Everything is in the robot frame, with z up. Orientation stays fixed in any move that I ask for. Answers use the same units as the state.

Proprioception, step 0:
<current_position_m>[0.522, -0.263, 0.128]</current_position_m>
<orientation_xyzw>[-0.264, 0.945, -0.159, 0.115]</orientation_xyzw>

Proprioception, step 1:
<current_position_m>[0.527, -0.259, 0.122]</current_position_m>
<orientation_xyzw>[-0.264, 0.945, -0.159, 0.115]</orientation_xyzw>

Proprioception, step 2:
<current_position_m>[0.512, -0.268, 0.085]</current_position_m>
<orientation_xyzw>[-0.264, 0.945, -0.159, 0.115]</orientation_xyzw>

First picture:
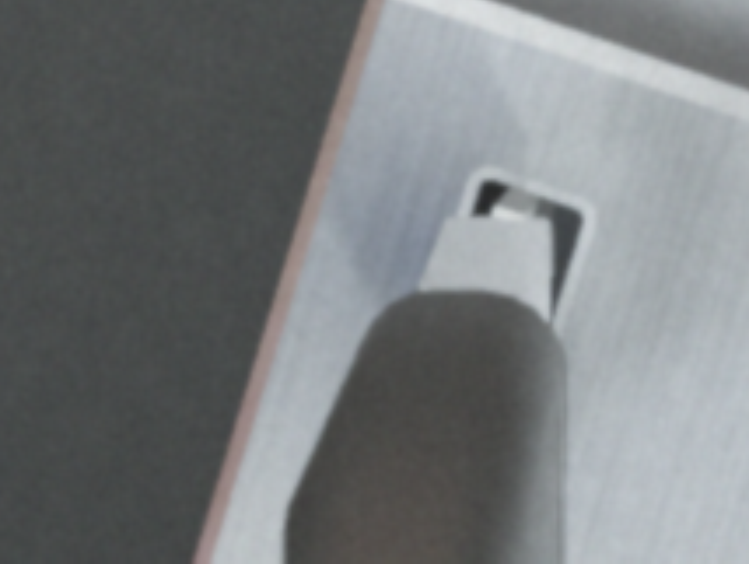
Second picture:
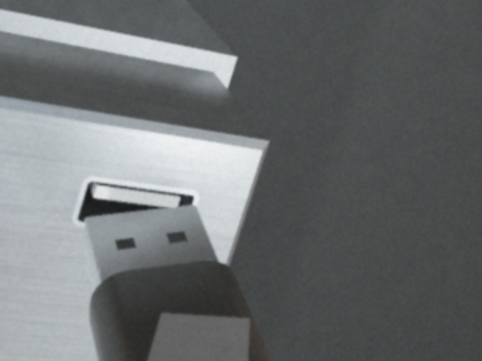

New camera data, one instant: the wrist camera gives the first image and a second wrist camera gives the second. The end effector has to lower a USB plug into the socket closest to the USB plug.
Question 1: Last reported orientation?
[-0.264, 0.945, -0.159, 0.115]

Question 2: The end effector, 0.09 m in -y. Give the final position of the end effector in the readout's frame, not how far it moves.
[0.512, -0.358, 0.085]
